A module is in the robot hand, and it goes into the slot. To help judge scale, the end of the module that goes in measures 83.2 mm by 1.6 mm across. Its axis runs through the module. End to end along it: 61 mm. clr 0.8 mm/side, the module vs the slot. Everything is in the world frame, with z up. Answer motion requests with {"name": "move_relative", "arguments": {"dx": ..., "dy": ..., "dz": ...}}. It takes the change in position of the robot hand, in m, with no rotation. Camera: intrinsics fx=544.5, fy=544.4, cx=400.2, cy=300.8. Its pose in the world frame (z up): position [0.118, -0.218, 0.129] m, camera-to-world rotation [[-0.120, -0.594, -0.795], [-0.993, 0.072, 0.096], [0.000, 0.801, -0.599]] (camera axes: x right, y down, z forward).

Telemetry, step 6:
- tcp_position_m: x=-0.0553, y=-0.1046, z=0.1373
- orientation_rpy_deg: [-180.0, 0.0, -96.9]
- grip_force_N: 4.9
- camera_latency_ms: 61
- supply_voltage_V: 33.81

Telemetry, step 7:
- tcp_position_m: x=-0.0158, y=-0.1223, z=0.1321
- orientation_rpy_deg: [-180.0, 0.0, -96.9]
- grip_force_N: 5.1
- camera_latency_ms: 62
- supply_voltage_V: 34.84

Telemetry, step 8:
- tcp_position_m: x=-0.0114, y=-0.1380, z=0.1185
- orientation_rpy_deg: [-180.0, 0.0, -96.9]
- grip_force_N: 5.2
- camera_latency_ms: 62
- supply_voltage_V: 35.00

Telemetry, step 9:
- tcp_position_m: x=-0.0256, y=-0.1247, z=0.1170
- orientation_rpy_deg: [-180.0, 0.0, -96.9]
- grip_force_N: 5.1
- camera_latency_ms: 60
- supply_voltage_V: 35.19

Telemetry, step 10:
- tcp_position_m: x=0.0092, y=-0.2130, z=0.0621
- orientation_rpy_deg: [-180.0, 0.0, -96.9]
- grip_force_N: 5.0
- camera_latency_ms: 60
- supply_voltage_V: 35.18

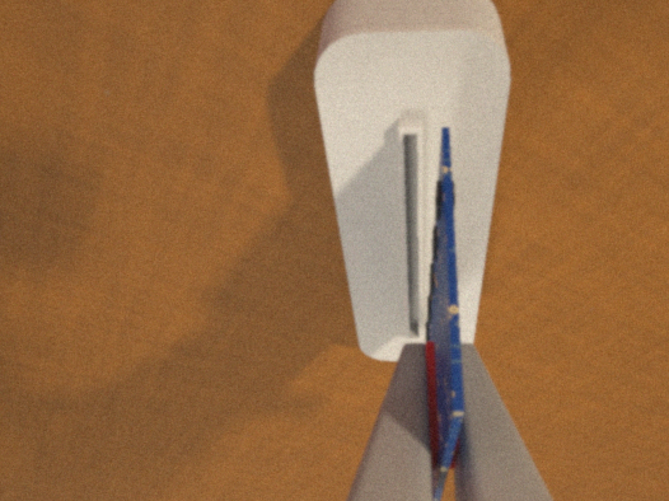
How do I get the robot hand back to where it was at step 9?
{"name": "move_relative", "arguments": {"dx": -0.0348, "dy": 0.0883, "dz": 0.0549}}
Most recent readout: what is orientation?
[-180.0, 0.0, -96.9]
